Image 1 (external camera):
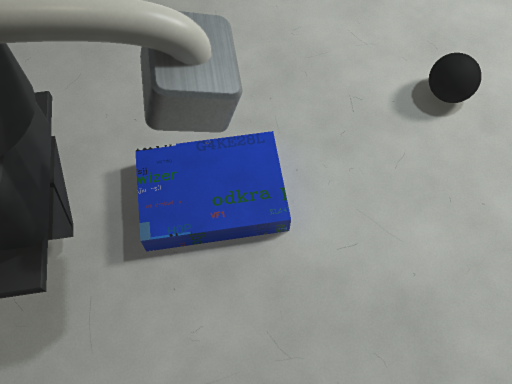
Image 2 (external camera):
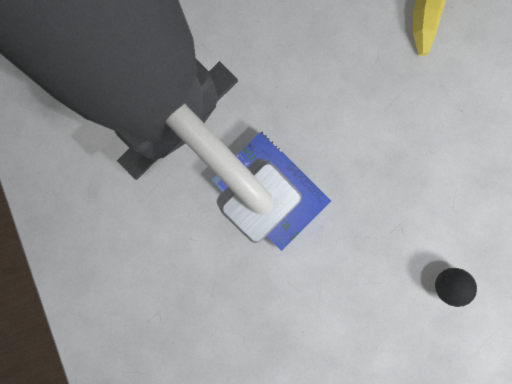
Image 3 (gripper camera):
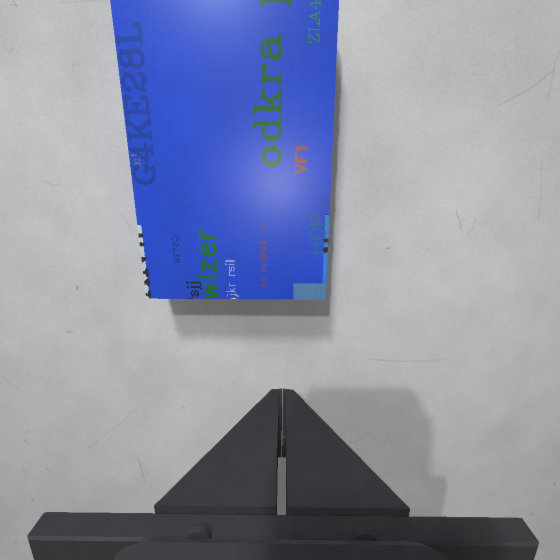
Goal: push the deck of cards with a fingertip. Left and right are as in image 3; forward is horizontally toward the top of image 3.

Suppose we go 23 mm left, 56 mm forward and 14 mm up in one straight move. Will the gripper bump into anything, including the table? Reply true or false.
false
